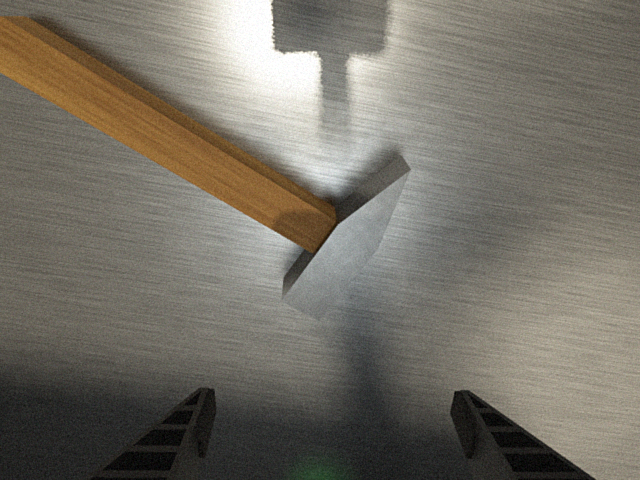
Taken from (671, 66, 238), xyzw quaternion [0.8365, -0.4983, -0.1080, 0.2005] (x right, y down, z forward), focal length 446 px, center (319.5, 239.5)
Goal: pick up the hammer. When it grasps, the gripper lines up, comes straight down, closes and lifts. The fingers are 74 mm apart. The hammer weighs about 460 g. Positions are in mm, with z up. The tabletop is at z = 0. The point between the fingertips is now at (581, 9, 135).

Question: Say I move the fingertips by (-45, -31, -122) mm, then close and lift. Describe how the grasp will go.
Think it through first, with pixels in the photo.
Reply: Open fingertips: (271, 311) and (392, 313)
Their height above the table: 12 mm
Way in: clear.
The fingers overlap it by 13 mm from their tips.
They meet a corner or a slope.
That's too steep for friction to hold.
Answer: It slips out as the fingers close.

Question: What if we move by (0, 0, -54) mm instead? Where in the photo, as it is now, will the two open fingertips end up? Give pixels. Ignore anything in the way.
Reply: (240, 300) and (416, 303)

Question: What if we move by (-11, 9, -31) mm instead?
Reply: (196, 348) and (391, 350)

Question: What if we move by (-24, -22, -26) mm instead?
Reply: (257, 408) and (443, 409)

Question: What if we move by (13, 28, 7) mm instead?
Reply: (133, 351) and (404, 354)
